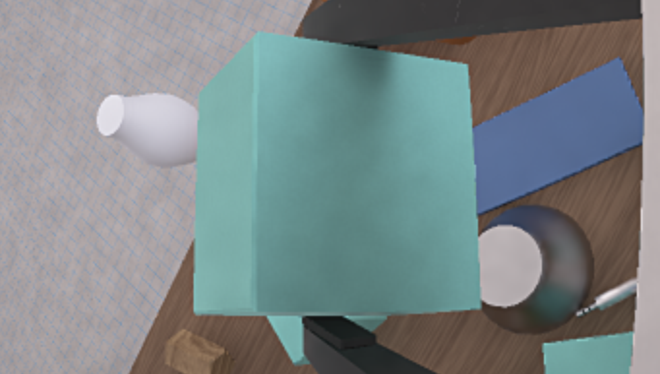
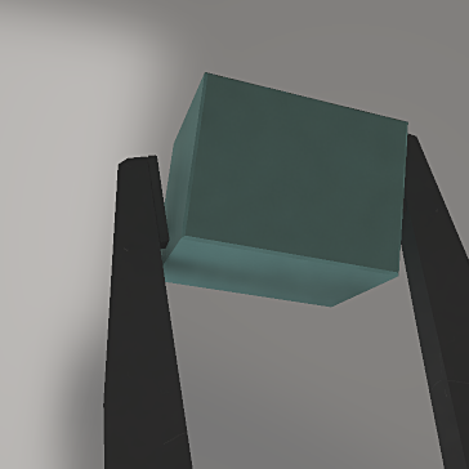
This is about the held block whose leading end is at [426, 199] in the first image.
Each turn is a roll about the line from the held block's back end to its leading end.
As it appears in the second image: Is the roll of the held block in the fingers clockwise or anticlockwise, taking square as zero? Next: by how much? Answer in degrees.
clockwise, 16 deg
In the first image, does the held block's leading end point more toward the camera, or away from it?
away
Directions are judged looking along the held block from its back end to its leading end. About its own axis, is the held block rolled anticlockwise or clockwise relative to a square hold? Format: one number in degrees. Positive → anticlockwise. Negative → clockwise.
+16
